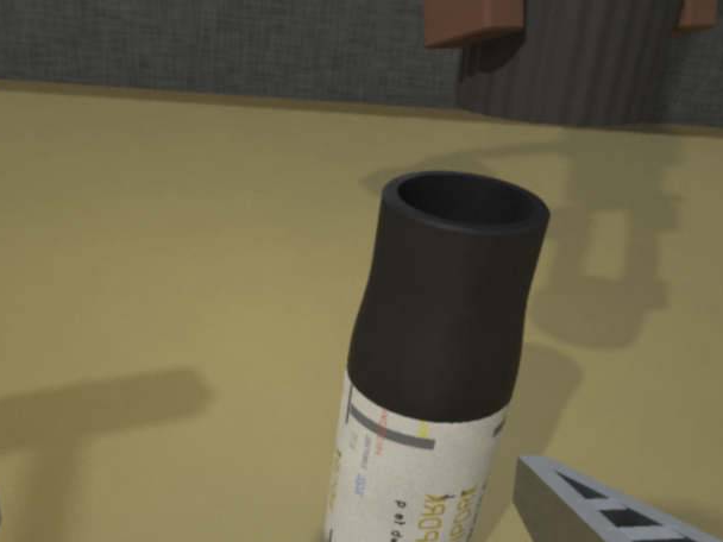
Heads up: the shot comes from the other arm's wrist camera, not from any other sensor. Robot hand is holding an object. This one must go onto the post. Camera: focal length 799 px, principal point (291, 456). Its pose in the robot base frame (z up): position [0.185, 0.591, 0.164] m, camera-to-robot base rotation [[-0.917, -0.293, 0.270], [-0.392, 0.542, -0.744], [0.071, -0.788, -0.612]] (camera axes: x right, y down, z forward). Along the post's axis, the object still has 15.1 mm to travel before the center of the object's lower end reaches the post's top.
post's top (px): (465, 198)
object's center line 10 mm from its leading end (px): (558, 56)
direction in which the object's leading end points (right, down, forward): [-0.03, 0.84, 0.54]
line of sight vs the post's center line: 71°
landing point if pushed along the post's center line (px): (531, 178)

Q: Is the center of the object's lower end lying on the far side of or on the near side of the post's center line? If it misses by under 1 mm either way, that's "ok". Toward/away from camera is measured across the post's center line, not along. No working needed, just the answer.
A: far side

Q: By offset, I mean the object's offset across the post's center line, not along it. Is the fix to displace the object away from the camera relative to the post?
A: No

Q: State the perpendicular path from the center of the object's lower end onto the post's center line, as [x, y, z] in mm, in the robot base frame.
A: [10.0, 21.9, 0.0]

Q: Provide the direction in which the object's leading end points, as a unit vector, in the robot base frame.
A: [-0.07, 0.07, -1.00]

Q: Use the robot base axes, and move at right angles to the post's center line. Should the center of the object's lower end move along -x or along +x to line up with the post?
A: +x

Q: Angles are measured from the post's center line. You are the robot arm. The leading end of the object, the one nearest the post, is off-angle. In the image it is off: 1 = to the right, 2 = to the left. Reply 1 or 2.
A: 1

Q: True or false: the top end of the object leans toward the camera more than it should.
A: False

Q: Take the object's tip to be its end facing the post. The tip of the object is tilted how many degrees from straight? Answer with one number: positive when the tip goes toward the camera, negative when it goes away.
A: +4°
